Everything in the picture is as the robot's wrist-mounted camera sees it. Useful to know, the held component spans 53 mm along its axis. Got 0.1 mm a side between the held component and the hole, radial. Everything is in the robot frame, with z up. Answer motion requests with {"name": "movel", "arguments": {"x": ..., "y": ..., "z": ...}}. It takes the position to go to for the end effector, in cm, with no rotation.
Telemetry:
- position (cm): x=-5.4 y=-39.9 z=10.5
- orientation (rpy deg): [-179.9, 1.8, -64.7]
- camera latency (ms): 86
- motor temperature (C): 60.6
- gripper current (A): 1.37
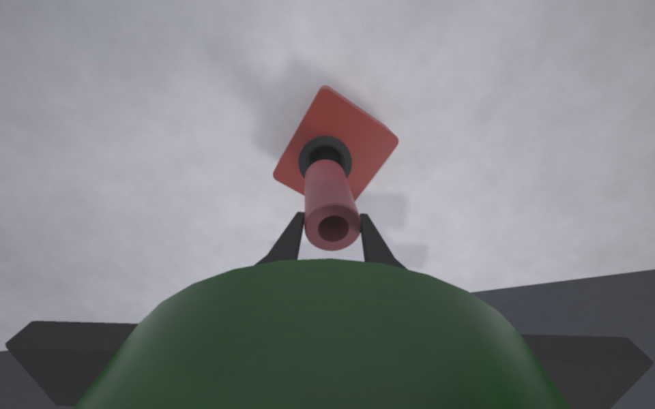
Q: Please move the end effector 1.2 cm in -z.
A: {"name": "movel", "arguments": {"x": -5.4, "y": -39.9, "z": 9.3}}
